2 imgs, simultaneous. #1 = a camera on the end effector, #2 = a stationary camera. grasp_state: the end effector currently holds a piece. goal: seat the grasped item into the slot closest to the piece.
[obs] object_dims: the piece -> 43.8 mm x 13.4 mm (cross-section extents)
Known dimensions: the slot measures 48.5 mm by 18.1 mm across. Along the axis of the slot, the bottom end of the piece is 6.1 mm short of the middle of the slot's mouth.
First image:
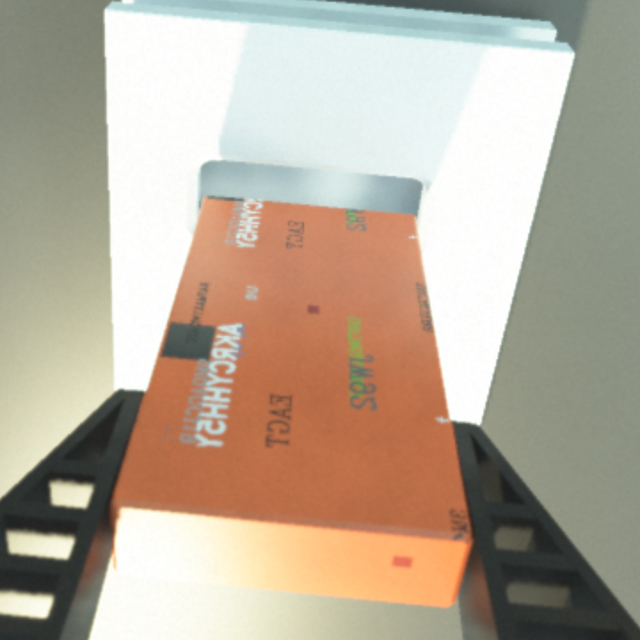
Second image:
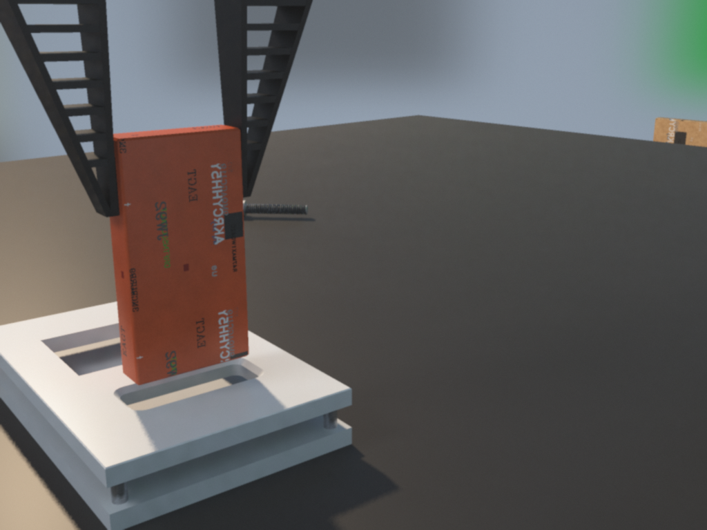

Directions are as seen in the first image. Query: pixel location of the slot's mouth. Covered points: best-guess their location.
(308, 210)
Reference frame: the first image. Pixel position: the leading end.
(307, 231)
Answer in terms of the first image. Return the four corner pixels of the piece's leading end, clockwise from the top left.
(207, 196), (413, 216), (404, 265), (205, 246)
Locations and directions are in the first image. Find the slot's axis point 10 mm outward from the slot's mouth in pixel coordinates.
(307, 233)
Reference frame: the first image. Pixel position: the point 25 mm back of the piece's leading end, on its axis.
(303, 297)
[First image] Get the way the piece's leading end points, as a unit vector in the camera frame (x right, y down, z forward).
[0.06, -0.50, 0.87]
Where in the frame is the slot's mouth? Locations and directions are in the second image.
(191, 381)
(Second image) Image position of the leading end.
(187, 364)
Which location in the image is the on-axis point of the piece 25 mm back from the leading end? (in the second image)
(183, 298)
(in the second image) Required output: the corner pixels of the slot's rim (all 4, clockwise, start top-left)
(116, 391), (237, 358), (262, 373), (137, 409)
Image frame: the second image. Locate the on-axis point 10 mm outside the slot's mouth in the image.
(189, 356)
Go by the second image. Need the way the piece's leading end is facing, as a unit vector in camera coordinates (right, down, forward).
[0.00, 0.96, 0.29]
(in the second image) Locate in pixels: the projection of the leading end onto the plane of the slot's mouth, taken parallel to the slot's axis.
(188, 380)
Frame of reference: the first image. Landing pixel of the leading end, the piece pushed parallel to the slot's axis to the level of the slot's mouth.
(308, 217)
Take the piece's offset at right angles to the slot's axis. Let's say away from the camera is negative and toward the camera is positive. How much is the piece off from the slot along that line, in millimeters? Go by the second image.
-1.5 mm
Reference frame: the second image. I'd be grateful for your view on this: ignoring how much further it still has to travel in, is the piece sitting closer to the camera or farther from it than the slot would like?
farther
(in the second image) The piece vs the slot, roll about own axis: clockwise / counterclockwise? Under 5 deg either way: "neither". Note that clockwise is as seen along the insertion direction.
neither
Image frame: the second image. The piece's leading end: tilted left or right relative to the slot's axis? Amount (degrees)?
0.0 deg
